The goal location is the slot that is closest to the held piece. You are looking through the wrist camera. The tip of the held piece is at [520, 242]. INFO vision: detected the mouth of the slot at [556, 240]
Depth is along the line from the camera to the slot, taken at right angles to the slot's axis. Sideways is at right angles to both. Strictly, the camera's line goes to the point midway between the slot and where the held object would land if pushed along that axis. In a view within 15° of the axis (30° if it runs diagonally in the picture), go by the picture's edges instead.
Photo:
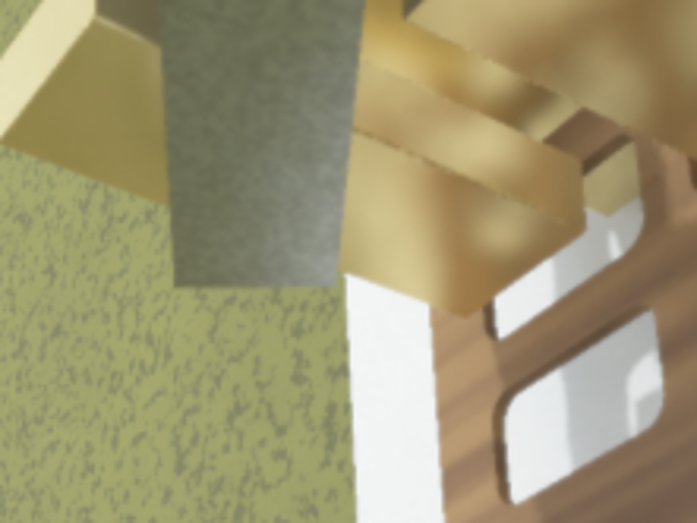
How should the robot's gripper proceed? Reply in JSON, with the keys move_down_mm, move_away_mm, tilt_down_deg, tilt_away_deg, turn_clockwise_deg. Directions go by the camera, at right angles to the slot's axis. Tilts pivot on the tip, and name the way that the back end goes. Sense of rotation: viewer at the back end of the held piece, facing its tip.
{"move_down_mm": -1.2, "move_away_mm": -1.3, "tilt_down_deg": 0, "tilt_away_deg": 0, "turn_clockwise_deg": 0}
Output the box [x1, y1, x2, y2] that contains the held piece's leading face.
[459, 157, 588, 320]
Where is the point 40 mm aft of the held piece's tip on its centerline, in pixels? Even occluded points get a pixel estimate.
[124, 76]
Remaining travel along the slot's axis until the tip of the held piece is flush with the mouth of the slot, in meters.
0.0026 m
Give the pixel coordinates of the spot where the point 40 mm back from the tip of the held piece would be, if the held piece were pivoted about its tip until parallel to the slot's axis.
[124, 79]
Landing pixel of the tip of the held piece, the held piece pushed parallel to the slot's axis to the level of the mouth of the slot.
[542, 250]
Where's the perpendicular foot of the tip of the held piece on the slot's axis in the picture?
[534, 231]
